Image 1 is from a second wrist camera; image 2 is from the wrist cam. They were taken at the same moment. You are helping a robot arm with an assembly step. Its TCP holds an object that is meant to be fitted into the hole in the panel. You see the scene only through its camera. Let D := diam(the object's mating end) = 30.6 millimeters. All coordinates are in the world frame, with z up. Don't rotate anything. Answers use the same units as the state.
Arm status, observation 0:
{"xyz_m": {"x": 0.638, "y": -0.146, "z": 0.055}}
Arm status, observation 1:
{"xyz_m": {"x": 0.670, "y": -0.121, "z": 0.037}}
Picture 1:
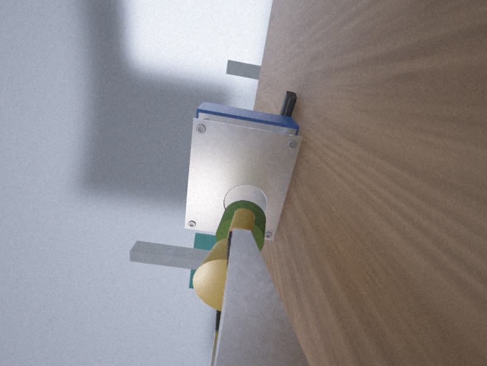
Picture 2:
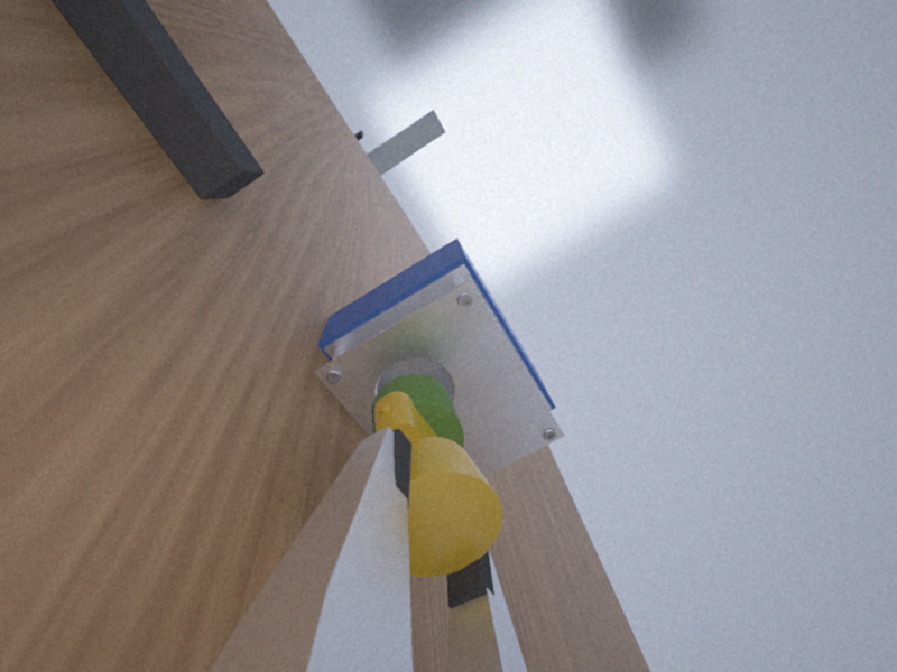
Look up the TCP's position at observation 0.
{"x": 0.638, "y": -0.146, "z": 0.055}

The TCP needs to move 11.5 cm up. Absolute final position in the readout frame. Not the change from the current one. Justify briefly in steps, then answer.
Now at {"x": 0.670, "y": -0.121, "z": 0.037}
Move by {"x": 0.000, "y": 0.000, "z": 0.115}
x: 0.670 + 0.000 = 0.670
y: -0.121 + 0.000 = -0.121
z: 0.037 + 0.115 = 0.152
Answer: {"x": 0.670, "y": -0.121, "z": 0.152}
